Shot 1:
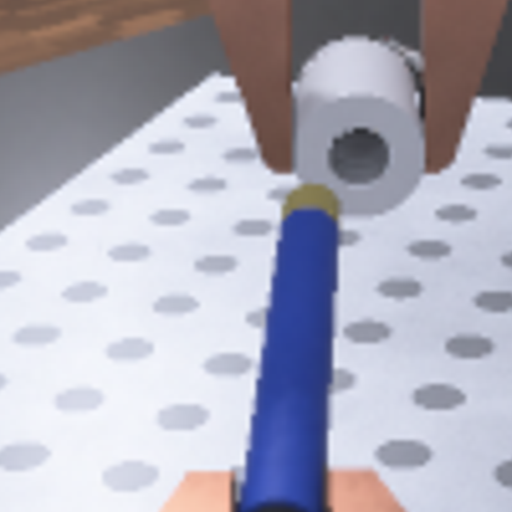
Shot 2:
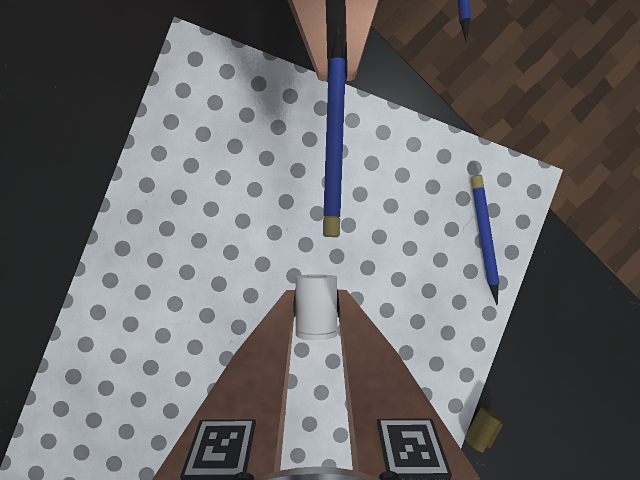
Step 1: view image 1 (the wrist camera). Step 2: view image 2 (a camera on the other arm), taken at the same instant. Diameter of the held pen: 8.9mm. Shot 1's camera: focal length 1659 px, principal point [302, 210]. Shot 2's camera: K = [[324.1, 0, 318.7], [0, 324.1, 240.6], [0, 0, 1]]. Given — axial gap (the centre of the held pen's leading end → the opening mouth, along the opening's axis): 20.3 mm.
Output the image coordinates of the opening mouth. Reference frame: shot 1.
[359, 157]
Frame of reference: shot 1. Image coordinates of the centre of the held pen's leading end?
[312, 208]
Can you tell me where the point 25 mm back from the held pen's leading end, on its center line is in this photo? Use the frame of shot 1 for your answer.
[305, 274]
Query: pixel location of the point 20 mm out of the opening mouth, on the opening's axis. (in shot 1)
[362, 206]
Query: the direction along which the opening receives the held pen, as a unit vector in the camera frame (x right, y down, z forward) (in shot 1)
[0.01, -0.40, 0.92]
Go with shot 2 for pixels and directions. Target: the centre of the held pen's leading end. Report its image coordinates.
[331, 237]
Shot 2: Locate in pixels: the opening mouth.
[316, 276]
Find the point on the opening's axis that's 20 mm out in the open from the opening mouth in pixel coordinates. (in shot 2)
[316, 237]
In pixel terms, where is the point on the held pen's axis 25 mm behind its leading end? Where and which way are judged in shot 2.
[332, 189]
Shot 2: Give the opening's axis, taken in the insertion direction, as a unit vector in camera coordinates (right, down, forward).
[0.00, 1.00, -0.01]
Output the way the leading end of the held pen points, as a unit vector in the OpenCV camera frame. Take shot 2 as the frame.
[-0.03, 1.00, 0.02]
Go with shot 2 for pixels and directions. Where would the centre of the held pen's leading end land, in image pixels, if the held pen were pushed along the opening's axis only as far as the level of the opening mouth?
[331, 276]
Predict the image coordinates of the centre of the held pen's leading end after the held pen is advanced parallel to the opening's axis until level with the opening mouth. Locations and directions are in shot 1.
[312, 158]
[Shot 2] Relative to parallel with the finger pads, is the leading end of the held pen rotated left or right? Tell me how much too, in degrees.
4° left
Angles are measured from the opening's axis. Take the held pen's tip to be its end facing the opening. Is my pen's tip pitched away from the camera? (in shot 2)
Yes.
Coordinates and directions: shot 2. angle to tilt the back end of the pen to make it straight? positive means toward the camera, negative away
-2°
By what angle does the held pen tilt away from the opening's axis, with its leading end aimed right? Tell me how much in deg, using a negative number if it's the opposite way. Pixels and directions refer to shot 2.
-2
